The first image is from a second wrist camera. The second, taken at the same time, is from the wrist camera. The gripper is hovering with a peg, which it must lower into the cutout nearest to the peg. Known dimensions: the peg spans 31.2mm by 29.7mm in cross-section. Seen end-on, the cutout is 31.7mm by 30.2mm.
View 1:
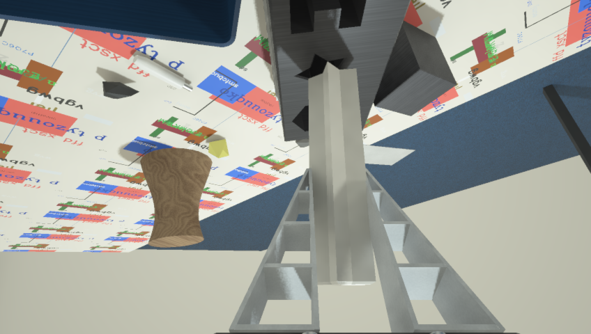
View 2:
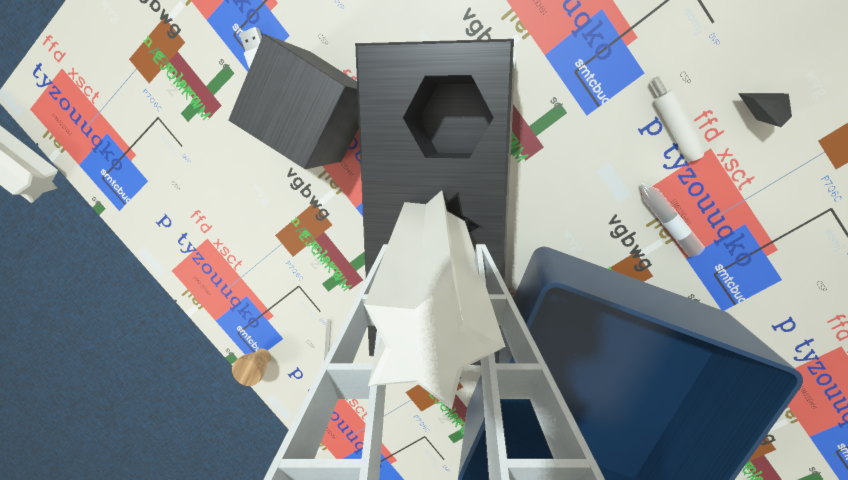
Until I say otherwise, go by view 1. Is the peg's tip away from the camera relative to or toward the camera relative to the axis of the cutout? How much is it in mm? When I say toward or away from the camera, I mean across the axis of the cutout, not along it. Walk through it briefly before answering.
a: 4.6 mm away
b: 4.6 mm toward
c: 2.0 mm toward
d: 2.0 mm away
View 1: leading end at (333, 77), cutout at (322, 72)
View 2: leading end at (431, 220), cutout at (446, 226)
Let g be the gap along the axis, d the offset away from view 1's camera, and s the offset to the right in view 1
s ≈ 6.2 mm
In view 1 it looks 4.7 mm out along the axis: 0.77 g + 0.64 d - 0.01 s = 4.7
In view 2 it looks 1.3 mm out along the axis: 0.26 g - 0.72 d + 0.65 s = 1.3
Solving: g = 2.3 mm, d = 4.6 mm
Final answer: a

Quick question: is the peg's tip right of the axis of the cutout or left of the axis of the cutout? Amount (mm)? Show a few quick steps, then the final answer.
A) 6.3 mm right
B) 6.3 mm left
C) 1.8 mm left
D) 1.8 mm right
Leading end at (333, 77), cutout at (322, 72)
Gap along the axis ≈ 2.3 mm
Pushed straight in, it lands at (332, 74)
Its miss has a component of 9.7 px right
Scale that way ≈ 1.55 px/mm
Offset = 9.7 / 1.55 = 6.3 mm
Final answer: A
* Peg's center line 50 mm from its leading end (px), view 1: (336, 145)
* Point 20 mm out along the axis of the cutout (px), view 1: (328, 97)
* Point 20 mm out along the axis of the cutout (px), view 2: (440, 236)
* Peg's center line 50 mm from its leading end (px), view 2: (430, 248)
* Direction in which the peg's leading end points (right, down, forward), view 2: [0.00, -0.26, 0.97]
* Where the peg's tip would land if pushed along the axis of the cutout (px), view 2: (432, 219)
